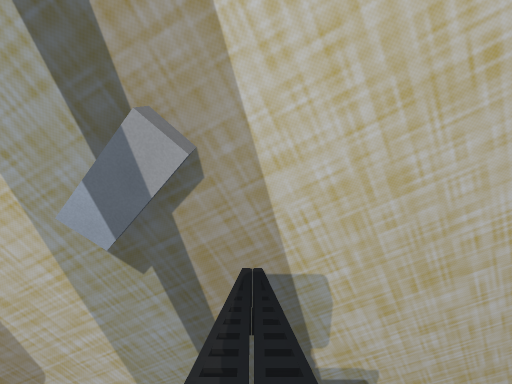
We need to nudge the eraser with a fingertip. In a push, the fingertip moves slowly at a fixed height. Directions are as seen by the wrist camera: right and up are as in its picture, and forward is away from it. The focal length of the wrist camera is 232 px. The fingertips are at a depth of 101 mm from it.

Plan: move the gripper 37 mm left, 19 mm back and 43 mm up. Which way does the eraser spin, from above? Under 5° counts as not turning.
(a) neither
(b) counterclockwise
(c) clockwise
b

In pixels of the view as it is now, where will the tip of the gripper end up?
(147, 174)
